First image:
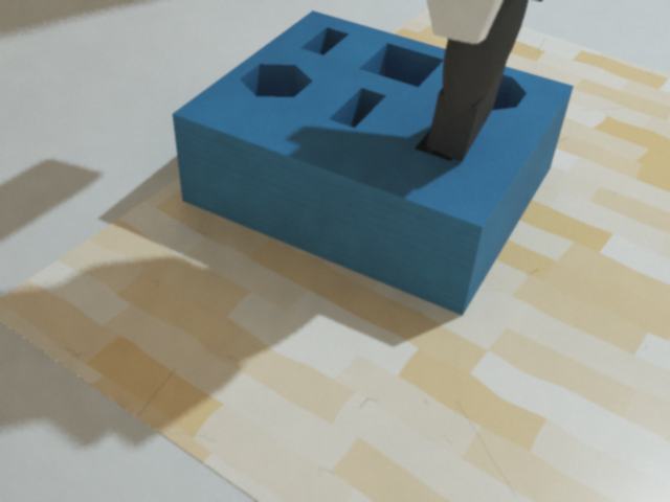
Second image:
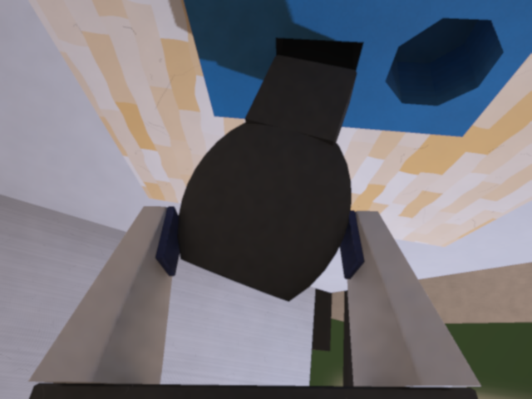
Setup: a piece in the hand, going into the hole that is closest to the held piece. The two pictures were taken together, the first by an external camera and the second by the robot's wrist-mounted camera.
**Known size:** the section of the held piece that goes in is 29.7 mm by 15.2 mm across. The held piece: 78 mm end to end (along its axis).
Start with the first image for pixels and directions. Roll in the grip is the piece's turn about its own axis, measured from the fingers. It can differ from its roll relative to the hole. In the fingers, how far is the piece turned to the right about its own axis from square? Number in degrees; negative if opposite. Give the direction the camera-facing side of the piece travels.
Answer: 7
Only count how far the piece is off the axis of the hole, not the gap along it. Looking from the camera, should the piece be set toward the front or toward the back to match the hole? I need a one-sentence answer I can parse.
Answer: It should be set toward the back.
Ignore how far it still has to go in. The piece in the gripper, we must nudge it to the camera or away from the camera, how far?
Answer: Away from the camera, 1 mm.
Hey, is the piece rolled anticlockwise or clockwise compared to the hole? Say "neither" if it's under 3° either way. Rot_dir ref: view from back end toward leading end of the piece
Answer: neither
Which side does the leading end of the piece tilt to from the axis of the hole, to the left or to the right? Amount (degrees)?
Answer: 3° left
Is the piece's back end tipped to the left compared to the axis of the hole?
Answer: No
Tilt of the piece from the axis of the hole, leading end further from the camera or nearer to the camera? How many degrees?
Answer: 14° further
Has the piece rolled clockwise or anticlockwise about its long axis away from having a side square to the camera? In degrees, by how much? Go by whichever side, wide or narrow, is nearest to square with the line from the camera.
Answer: 12° clockwise
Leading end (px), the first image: (459, 130)
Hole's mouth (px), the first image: (447, 136)
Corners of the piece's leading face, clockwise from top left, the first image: (456, 101), (489, 115), (461, 162), (427, 147)
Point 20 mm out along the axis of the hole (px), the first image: (454, 92)
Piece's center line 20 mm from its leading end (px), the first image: (468, 94)
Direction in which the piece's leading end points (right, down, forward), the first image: [-0.05, 0.54, 0.84]
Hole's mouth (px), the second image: (316, 60)
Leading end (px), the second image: (314, 78)
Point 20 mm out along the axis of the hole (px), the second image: (312, 98)
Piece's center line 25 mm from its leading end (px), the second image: (293, 131)
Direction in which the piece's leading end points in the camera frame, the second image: [0.35, -0.87, 0.33]
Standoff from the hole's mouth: 4 mm
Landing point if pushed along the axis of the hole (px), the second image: (315, 71)
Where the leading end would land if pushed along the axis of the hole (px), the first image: (457, 139)
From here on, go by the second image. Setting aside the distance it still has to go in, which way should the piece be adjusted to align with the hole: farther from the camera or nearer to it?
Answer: Nearer
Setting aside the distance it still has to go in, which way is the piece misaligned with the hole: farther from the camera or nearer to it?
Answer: Farther
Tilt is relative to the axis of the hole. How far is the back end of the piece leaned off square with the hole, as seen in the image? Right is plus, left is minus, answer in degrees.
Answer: -13°
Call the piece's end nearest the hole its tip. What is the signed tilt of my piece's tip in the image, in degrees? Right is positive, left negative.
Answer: 13°
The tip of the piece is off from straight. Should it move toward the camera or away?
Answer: away
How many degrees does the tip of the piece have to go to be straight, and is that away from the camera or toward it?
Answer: 7°, away from the camera
